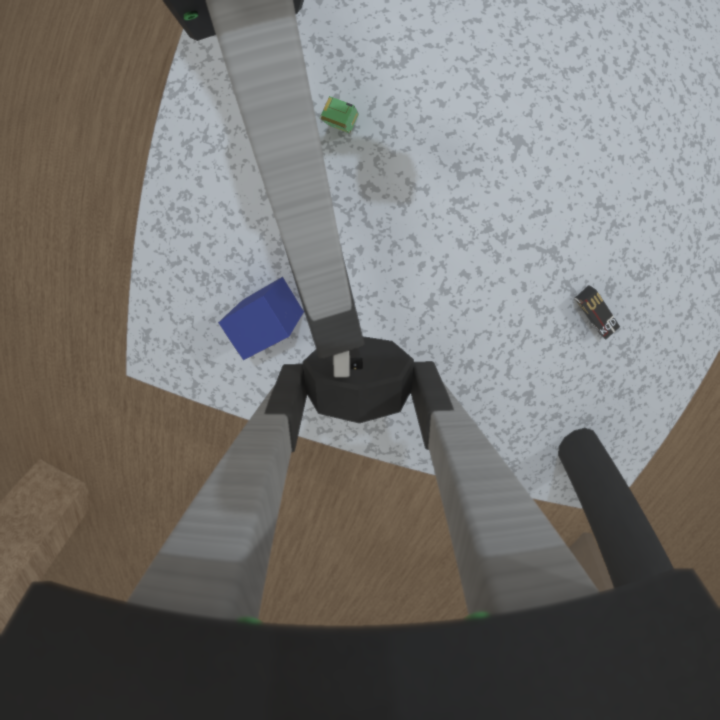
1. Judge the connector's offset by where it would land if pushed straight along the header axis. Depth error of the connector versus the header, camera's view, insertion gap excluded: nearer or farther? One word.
nearer
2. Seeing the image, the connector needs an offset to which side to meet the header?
The right
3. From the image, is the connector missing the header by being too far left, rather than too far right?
Yes
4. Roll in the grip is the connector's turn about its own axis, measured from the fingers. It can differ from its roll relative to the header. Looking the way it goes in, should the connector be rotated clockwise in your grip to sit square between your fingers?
No
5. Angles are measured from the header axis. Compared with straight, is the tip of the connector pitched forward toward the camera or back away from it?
The tip is pitched forward toward the camera.
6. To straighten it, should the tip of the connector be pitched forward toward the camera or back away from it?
The tip should be pitched back away from the camera.
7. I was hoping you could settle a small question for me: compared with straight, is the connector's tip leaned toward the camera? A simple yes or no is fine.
Yes
